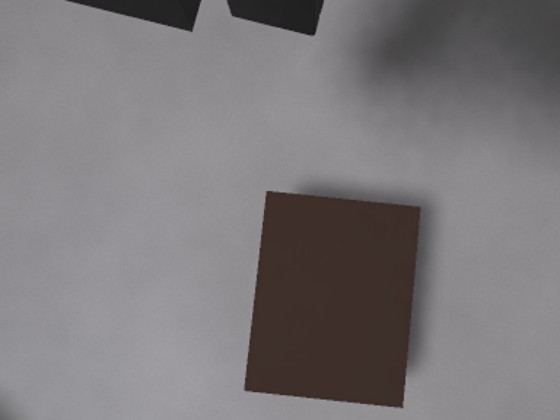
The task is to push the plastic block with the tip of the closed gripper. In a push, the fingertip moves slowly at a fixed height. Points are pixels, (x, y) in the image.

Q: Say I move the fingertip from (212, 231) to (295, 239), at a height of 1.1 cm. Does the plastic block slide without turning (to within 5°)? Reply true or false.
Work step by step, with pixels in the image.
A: In the image, it goes mostly right.
The center of mass is at (329, 299).
The push's line passes above the center of mass.
Pushing right, above the center of mass, turns it clockwise.
Answer: false
